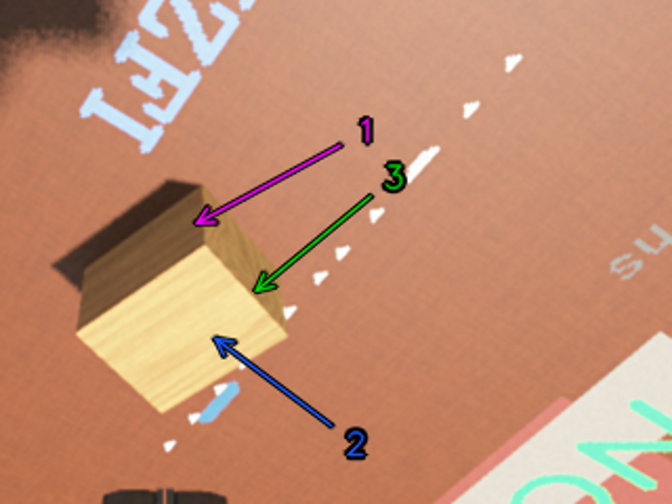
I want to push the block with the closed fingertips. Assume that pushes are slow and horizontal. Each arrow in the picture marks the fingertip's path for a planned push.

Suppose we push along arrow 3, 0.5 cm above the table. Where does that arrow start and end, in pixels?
From (370, 196) to (256, 290)

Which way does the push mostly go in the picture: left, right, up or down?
left

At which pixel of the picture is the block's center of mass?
(181, 300)

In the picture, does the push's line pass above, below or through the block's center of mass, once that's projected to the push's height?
Below it

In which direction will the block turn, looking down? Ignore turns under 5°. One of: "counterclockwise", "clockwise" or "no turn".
clockwise
